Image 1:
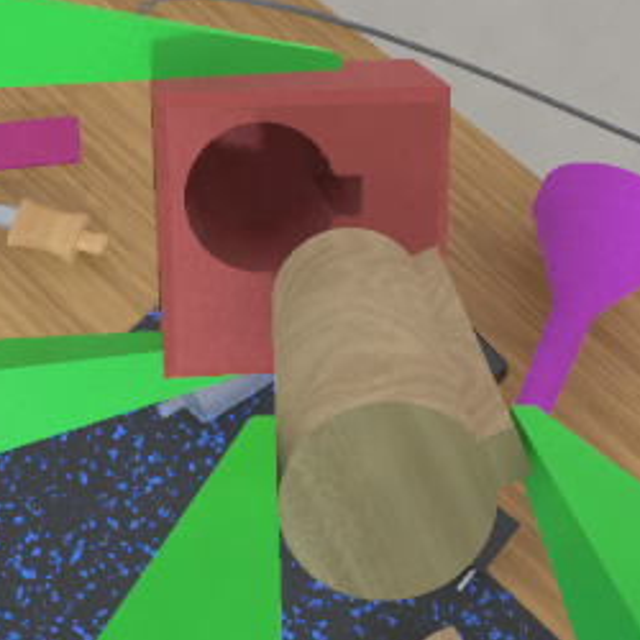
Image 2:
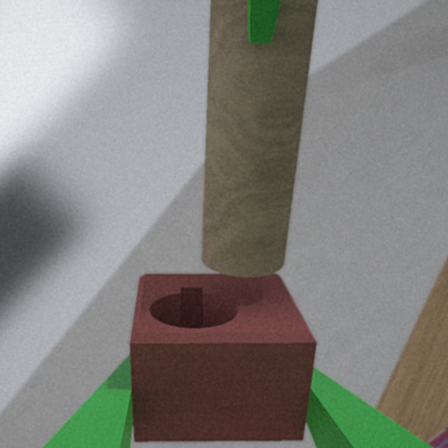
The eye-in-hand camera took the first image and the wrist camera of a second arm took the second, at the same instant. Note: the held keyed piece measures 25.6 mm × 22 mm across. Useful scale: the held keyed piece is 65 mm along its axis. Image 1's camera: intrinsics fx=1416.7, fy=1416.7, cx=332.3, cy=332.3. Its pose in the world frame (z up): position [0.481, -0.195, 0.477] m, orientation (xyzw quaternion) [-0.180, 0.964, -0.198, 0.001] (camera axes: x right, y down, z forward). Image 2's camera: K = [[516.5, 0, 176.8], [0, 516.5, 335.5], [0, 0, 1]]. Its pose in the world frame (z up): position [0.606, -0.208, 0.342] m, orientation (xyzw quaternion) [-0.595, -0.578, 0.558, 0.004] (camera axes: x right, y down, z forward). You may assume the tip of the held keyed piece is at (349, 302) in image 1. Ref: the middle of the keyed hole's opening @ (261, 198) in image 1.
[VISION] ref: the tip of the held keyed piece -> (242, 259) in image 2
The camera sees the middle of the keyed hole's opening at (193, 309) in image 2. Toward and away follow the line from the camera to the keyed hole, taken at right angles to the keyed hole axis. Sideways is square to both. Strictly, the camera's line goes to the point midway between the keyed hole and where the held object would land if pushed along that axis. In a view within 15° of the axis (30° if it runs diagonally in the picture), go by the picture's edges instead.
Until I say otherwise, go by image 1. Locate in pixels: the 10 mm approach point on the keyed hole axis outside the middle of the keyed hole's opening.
(268, 215)
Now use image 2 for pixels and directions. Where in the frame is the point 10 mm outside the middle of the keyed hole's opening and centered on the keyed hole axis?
(194, 271)
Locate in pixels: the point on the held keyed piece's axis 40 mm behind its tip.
(256, 94)
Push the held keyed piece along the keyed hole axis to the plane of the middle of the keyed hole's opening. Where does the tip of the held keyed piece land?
(240, 291)
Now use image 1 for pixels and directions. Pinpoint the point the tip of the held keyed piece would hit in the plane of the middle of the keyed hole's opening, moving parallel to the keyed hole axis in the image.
(339, 283)
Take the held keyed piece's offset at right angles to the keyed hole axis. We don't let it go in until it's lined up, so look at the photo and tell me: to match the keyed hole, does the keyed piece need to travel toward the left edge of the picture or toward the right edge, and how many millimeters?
Toward the left edge, 5.4 mm
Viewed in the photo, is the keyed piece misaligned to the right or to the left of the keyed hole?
Right
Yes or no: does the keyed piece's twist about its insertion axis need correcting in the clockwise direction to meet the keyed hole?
Yes
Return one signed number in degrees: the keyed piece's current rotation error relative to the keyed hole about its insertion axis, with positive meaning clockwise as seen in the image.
-22
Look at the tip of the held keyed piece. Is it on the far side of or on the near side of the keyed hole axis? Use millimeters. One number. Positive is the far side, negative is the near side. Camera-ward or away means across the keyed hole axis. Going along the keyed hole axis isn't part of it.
16.8
